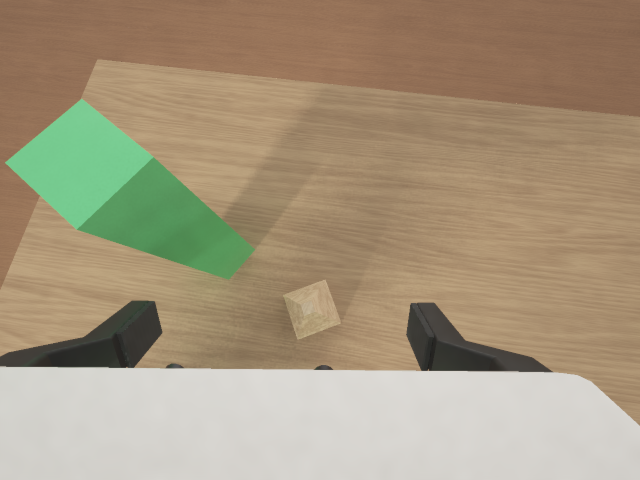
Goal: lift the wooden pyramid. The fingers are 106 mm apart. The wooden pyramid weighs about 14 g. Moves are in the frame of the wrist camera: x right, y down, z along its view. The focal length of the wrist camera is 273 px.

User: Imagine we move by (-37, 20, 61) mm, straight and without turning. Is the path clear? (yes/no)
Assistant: no

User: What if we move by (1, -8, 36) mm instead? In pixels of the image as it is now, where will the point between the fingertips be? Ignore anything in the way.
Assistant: (293, 285)

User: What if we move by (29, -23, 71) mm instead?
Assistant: (339, 254)

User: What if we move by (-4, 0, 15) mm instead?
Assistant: (279, 309)

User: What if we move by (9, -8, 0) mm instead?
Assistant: (304, 298)

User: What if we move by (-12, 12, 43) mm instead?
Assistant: (272, 318)

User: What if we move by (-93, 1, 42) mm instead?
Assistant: (132, 299)

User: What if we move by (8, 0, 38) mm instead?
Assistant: (306, 298)
